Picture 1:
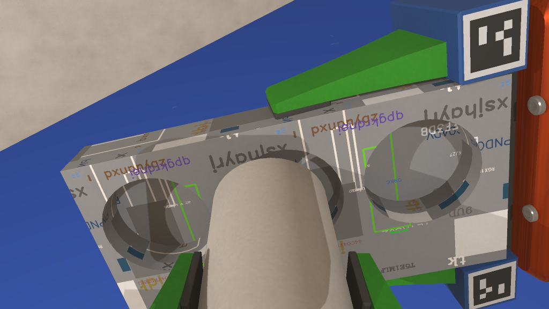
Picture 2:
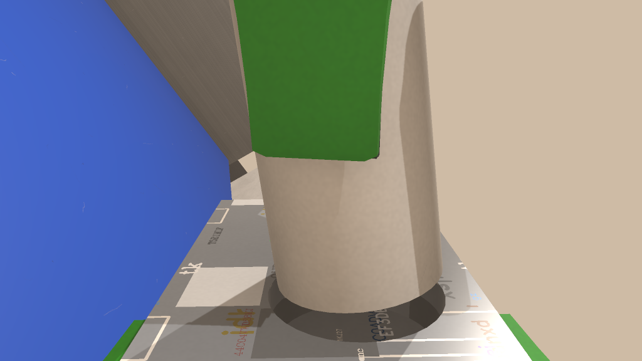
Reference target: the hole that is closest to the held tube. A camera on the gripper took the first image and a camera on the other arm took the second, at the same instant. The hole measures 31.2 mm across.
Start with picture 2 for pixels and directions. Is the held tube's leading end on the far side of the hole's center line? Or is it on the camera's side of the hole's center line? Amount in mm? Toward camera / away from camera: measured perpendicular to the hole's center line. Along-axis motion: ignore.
far side, 4.6 mm
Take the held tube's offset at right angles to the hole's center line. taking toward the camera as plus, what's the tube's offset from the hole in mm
-4.6 mm
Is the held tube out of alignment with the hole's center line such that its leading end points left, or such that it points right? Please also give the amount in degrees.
right, 7°
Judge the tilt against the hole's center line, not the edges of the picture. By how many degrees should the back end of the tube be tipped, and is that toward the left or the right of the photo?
7°, toward the right.
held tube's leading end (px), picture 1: (270, 205)
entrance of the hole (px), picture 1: (287, 201)
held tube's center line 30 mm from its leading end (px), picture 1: (274, 298)
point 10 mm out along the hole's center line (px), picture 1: (289, 222)
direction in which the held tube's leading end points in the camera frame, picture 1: [-0.03, -0.53, 0.85]
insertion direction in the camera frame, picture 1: [-0.01, -0.43, 0.90]
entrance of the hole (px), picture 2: (355, 290)
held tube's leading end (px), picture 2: (358, 269)
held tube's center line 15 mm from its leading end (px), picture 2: (349, 192)
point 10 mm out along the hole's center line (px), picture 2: (355, 238)
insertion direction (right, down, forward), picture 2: [0.02, 0.97, 0.26]
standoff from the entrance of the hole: 2.0 mm
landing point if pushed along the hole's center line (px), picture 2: (358, 278)
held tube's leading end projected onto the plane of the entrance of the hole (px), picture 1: (270, 201)
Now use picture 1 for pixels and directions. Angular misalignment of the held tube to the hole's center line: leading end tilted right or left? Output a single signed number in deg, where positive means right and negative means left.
-1
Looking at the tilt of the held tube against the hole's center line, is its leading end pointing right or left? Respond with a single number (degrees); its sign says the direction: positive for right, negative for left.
-1
